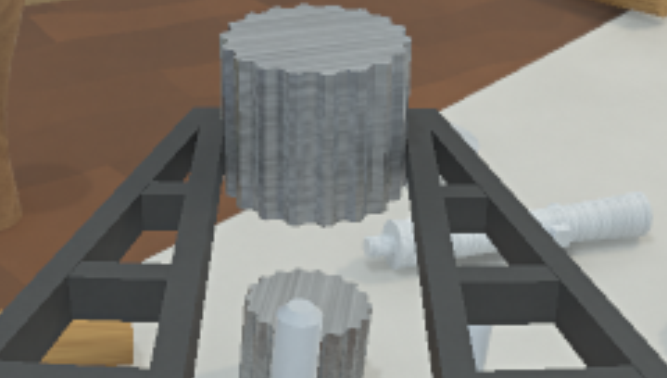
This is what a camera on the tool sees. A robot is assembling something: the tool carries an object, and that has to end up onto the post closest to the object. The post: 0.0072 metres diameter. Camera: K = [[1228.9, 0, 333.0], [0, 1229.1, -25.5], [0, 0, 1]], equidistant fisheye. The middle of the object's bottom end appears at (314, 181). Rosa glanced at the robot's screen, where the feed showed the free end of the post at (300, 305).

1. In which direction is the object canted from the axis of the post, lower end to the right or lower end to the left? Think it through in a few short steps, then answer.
Lower end at (314, 181)
20 mm back along its center line: (315, 50)
If it were straight, that would be at (327, 49)
The difference has a component of 11.9 px to the left
At about 7.42 px/mm, that's 11.9 / 7.42 = 1.6 mm
Its tail end leans asin(1.6 / 20) = 5° that way, so its lower end points to the right
So: Right
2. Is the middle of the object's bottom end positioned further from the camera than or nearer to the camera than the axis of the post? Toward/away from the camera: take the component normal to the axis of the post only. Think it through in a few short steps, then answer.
Lower end at (314, 181), post at (300, 305)
Gap along the axis ≈ 23.4 mm
Pushed straight on, it lands at (300, 319)
Its miss has a component of 13.6 px nearer to the camera
Scale that way ≈ 3.56 px/mm
Offset = 13.6 / 3.56 = 3.8 mm
So: Nearer
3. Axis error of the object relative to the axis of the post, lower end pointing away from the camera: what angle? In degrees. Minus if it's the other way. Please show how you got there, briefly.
If it were straight, the object would be seen about 63° from end-on
It's seen about 62° from end-on
Its tail end leans 63 - 62 = 1° nearer to the camera, so its lower end points further from the camera
So: 1
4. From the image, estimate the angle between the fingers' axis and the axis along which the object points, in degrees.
90
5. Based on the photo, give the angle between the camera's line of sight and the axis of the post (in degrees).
57
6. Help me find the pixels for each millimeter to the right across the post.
6.6
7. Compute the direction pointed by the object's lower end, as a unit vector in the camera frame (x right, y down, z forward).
[-0.01, 0.95, 0.32]
